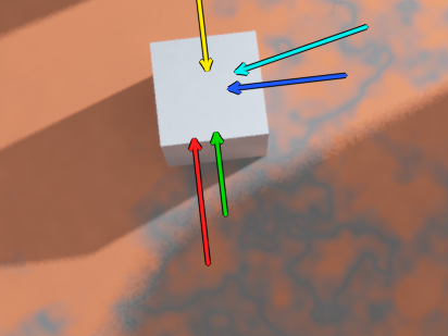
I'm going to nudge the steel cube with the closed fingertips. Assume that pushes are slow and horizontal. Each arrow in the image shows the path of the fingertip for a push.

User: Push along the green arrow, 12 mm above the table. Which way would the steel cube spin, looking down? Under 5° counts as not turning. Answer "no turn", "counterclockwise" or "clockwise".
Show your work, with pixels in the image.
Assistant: The push goes from (225, 214) to (216, 133).
In the image, it goes mostly up.
The center of mass is at (210, 101).
The push's line passes through the center of mass.
Pushing up, through the center of mass, slides it with almost no turn.
Answer: no turn
